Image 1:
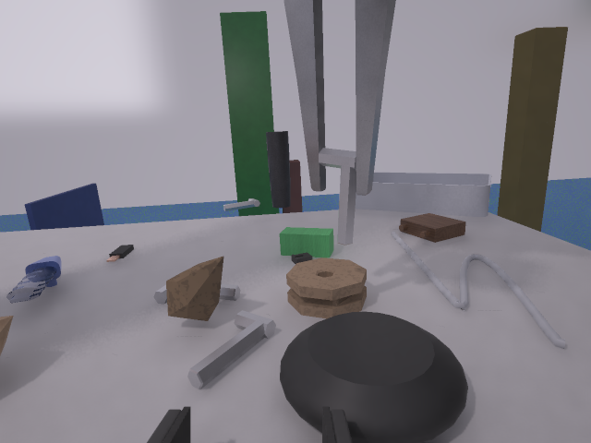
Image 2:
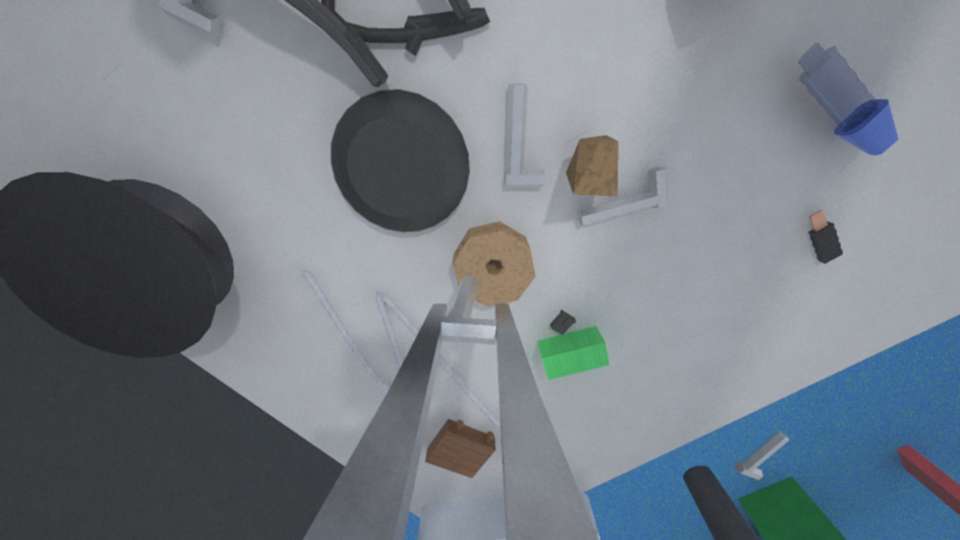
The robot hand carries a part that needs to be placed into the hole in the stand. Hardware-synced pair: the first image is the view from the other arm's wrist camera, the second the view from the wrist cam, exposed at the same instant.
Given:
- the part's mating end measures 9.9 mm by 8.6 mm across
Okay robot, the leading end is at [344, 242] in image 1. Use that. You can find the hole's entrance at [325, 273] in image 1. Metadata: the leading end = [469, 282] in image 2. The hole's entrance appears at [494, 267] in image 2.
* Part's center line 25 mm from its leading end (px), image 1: [347, 200]
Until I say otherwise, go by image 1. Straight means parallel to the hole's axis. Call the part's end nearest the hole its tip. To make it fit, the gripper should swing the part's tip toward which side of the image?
Right
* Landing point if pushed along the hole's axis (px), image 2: [469, 265]
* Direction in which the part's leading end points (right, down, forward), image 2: [0.08, -0.38, 0.92]
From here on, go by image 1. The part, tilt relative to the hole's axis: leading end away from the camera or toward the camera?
Away
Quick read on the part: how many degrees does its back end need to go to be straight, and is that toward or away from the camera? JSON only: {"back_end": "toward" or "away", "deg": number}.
{"back_end": "away", "deg": 6}
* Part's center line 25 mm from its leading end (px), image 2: [462, 304]
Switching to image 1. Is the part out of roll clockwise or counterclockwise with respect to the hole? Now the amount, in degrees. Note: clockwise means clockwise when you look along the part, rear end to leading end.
8° counterclockwise
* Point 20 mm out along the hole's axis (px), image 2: [495, 283]
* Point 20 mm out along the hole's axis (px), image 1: [324, 242]
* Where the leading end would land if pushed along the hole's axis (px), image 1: [345, 278]
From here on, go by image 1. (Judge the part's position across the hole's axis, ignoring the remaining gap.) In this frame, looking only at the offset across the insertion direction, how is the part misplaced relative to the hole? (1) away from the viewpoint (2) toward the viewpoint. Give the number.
2
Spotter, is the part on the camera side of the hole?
Yes
